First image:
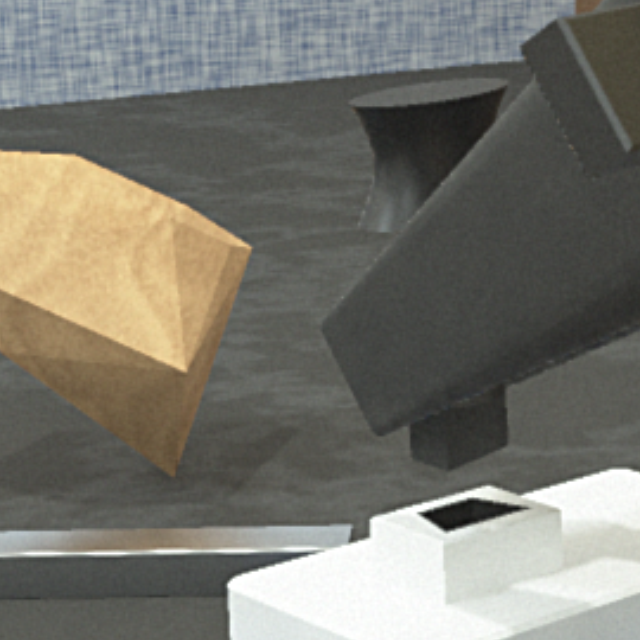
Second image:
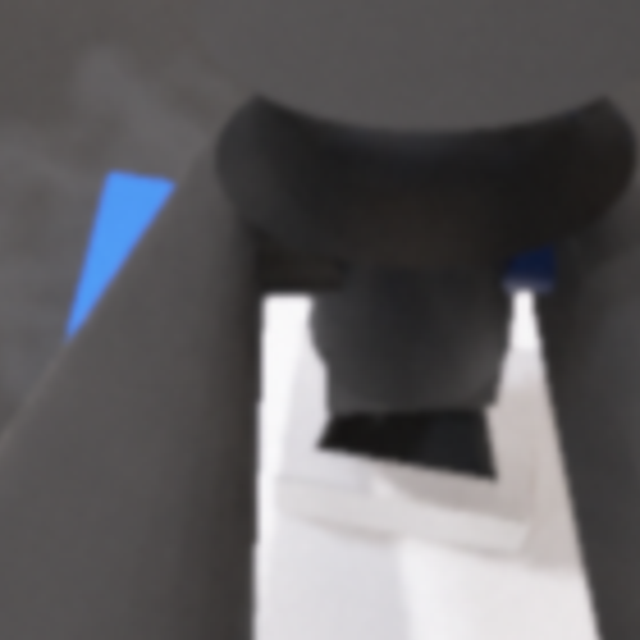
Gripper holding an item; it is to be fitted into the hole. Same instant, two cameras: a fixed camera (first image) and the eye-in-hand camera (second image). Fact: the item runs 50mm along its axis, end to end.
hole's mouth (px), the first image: x=466, y=512
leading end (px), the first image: x=455, y=455
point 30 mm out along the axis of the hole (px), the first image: x=461, y=297
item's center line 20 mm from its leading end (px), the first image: x=445, y=312
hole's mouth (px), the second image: x=412, y=410
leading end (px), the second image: x=406, y=365
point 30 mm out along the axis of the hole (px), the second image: x=443, y=258
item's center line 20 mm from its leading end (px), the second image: x=416, y=250
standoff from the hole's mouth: 8.1 mm
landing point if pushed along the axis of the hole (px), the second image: x=400, y=400
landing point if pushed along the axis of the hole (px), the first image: x=457, y=513
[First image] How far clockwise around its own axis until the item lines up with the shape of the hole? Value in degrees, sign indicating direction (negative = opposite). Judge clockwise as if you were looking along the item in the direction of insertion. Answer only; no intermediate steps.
12
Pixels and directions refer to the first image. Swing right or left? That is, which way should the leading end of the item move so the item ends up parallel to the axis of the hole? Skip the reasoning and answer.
left
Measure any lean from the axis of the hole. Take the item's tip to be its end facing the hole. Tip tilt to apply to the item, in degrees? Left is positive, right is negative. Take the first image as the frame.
+2°
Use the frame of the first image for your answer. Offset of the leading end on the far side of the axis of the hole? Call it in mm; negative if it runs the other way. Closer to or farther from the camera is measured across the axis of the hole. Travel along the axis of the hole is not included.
-0.2
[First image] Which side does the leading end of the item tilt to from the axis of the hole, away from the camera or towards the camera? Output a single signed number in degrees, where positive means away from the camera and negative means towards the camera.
0
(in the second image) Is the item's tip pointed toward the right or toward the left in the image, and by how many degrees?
Toward the right, 2°
